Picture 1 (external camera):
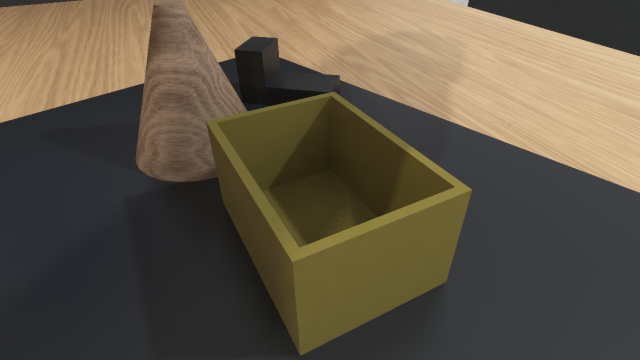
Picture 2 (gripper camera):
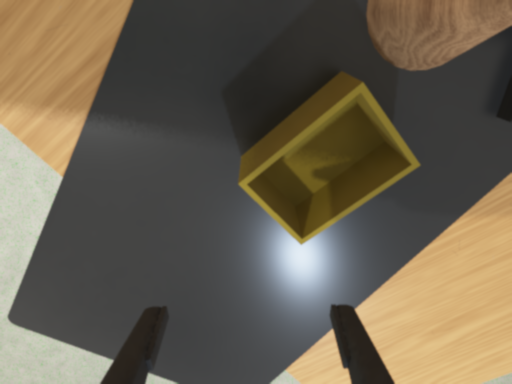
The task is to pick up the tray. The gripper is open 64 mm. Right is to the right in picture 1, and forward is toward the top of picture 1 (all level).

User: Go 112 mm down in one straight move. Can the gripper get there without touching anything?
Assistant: Yes
